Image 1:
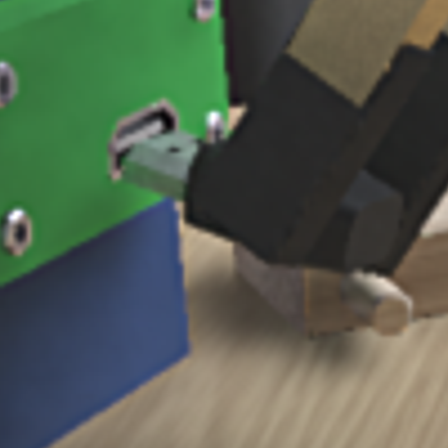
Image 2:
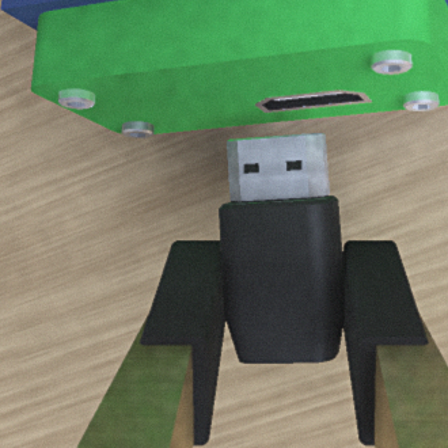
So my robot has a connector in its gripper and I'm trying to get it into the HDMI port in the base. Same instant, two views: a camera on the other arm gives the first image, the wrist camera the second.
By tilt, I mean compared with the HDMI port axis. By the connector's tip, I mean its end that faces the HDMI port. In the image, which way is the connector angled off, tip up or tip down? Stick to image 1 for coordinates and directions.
Tip up
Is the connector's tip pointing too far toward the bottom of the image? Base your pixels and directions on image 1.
No
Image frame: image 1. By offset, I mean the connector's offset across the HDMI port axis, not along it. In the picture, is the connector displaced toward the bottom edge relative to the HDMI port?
Yes
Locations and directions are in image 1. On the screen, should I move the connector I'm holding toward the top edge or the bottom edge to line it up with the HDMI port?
top
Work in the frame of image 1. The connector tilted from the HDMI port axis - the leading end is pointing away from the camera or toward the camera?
toward
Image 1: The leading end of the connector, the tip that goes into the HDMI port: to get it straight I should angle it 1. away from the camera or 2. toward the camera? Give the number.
1
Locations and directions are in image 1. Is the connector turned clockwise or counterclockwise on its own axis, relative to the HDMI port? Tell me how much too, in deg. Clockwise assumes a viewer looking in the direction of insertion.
clockwise, 7 deg
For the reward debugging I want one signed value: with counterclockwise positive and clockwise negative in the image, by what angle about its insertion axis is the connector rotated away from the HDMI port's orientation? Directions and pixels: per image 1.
-7°
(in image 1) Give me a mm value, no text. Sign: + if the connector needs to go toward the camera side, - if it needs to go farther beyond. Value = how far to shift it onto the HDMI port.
-5.2
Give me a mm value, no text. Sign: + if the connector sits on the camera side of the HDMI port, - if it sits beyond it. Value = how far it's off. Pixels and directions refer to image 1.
5.2
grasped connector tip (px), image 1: x=153, y=152
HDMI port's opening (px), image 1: x=144, y=136
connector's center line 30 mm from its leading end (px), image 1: x=370, y=232
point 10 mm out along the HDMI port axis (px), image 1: x=214, y=141
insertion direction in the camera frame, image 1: [-0.88, -0.07, 0.46]
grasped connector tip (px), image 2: x=274, y=136
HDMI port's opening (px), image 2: x=310, y=100
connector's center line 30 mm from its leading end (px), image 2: x=289, y=352
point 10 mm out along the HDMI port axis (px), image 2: x=310, y=169
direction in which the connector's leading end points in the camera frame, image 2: [-0.07, -0.99, 0.11]
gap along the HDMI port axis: 4.7 mm
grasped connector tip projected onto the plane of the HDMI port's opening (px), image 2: x=274, y=105
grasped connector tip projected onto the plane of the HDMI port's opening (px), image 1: x=120, y=150
